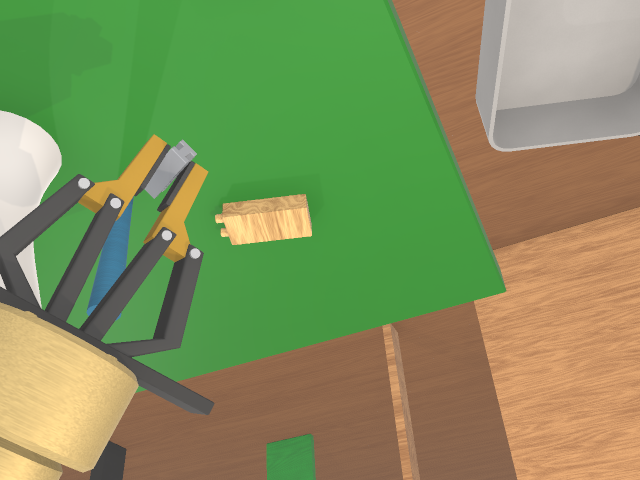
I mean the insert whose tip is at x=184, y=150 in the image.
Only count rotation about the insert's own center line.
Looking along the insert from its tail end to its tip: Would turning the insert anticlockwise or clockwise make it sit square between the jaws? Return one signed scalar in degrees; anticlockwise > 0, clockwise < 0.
-15

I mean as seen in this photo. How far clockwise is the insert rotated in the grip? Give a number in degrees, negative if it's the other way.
15

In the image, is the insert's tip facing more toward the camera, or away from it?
toward

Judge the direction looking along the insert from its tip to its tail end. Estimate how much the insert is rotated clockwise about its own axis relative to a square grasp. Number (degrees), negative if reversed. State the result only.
15

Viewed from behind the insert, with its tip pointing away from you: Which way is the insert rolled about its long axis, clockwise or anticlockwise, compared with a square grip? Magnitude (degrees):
15° anticlockwise
